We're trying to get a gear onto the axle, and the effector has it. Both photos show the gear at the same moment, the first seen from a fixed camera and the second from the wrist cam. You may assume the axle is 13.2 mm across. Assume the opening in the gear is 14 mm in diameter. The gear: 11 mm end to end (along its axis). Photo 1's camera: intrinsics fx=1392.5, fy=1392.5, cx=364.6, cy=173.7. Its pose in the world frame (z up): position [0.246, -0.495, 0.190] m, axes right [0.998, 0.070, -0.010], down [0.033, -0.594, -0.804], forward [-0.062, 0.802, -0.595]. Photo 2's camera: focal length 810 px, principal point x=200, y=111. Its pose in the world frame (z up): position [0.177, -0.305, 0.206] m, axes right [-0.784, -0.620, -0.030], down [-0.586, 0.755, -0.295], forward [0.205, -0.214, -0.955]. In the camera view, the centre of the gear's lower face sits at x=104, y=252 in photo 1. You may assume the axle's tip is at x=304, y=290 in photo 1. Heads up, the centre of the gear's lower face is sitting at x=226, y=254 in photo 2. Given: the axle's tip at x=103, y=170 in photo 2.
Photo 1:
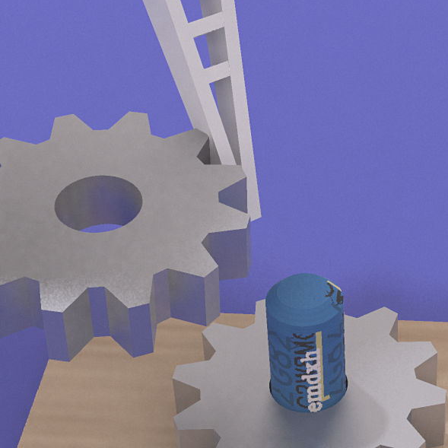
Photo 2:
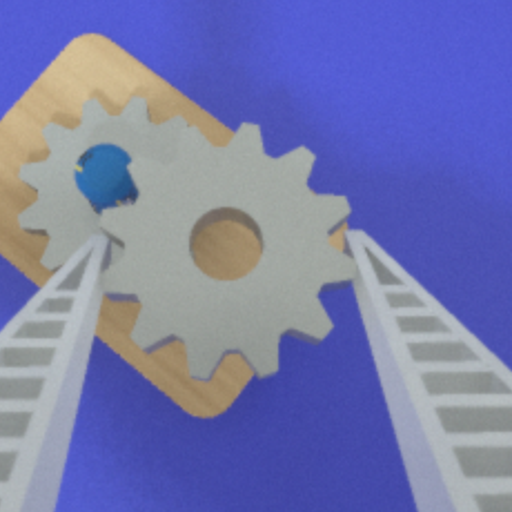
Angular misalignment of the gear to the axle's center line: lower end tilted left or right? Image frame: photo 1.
Left
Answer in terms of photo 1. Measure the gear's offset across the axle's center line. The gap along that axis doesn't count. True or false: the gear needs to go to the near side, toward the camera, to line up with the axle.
True
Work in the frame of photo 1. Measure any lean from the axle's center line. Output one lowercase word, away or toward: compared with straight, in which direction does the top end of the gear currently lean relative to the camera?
toward
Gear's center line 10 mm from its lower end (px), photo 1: x=99, y=206
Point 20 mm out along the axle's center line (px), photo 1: x=299, y=196
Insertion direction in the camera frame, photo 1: [0.01, 0.80, 0.59]
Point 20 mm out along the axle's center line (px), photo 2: x=88, y=147
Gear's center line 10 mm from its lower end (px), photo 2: x=226, y=244
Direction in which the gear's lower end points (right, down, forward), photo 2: [0.04, 0.37, 0.93]
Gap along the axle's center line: 8.0 mm
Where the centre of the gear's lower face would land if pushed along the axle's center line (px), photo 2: x=226, y=259
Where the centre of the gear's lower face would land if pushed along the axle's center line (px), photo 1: x=109, y=288
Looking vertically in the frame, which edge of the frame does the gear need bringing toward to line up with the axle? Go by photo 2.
The top edge
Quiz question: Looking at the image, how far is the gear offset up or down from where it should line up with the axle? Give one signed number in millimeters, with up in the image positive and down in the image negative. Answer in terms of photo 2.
-19.3 mm
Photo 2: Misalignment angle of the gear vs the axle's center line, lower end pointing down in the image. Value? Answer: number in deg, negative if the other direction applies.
4
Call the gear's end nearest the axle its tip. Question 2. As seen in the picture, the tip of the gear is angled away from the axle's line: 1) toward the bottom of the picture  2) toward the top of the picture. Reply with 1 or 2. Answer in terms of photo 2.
1
